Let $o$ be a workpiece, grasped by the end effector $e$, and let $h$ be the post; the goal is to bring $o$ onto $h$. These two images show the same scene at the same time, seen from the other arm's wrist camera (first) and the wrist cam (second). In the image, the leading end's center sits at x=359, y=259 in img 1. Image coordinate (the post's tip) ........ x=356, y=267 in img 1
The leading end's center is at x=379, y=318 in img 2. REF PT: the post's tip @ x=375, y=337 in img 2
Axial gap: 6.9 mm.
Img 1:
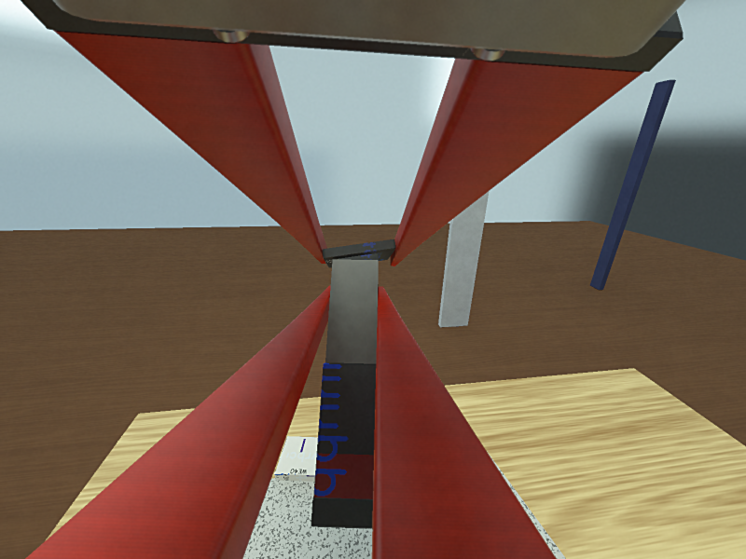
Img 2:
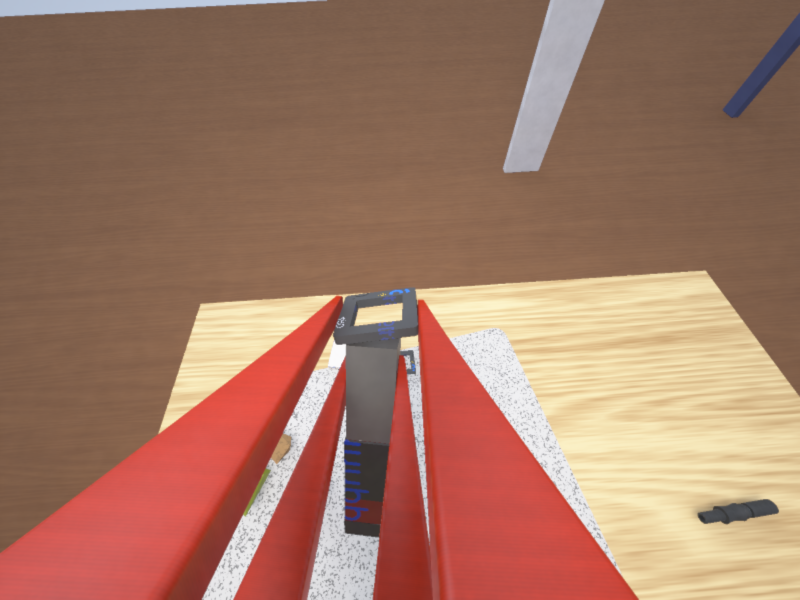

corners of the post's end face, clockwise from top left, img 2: x=356, y=326, x=401, y=330, x=397, y=349, x=345, y=345
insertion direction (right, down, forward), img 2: [-0.04, 0.96, 0.29]
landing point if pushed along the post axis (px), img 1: x=358, y=271
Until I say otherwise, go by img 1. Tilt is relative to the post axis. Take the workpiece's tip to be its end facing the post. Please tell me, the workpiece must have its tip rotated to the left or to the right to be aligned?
To the left.
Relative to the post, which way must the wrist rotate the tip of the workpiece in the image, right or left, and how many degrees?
Left, 11 degrees
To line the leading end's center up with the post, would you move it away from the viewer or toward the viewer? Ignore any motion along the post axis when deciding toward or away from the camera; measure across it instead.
toward
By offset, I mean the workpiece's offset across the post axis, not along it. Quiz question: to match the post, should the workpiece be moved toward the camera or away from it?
Toward it
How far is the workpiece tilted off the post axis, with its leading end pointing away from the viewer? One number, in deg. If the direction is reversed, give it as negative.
13
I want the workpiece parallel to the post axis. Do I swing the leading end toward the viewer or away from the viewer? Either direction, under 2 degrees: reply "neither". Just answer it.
toward
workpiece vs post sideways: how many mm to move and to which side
1 mm, left
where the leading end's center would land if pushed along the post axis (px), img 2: x=379, y=332
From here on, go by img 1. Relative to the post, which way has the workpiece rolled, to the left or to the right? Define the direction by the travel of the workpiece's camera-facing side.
right
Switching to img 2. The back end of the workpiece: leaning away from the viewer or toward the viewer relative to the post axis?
toward
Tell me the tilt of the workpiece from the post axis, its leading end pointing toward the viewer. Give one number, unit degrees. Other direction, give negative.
-12
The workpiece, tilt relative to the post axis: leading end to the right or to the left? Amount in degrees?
right, 12 degrees
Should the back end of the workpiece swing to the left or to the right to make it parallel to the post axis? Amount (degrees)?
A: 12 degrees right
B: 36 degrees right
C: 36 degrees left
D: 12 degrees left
A
